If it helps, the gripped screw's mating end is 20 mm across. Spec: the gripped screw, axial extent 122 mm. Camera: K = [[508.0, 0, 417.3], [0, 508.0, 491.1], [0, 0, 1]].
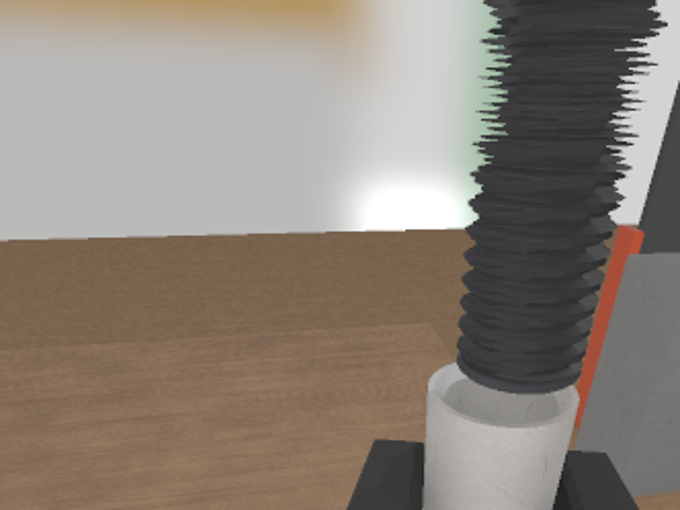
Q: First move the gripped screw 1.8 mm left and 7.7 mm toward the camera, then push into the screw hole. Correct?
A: No. That move goes the wrong way. Shift the gripped screw 1.8 mm left and 7.7 mm away from the camera. Then guide it straight in.
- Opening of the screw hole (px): x=502, y=389
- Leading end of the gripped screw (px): x=517, y=367
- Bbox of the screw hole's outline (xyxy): [446, 364, 560, 417]
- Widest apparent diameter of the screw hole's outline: 115 px
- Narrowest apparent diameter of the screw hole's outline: 52 px
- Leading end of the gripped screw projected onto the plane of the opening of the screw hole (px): x=510, y=411
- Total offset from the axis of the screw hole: 7.9 mm
